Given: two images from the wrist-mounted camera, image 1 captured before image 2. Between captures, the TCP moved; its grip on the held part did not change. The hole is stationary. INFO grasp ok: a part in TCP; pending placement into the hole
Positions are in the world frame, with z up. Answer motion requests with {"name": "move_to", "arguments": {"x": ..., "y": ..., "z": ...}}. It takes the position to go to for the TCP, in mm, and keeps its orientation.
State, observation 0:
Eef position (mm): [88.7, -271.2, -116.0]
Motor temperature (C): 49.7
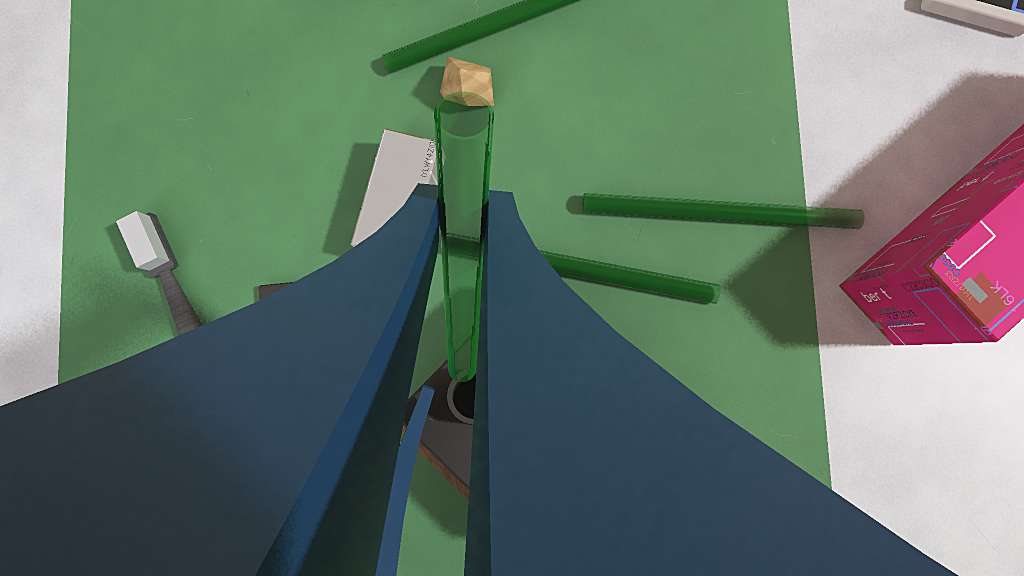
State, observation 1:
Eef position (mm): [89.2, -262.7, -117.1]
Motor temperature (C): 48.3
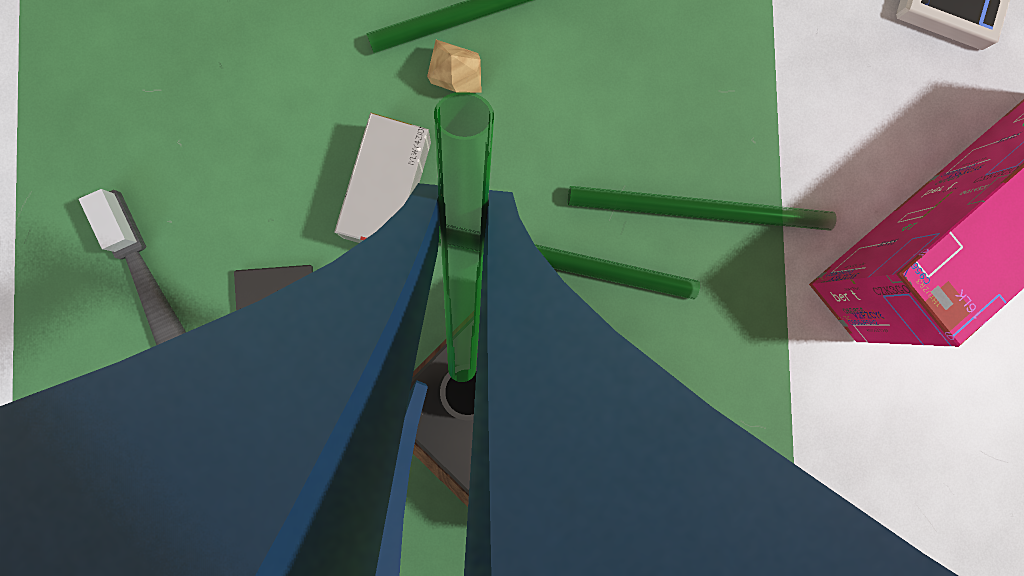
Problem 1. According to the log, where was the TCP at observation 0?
[88.7, -271.2, -116.0]
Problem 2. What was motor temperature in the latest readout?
48.3 C
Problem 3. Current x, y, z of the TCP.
[89.2, -262.7, -117.1]
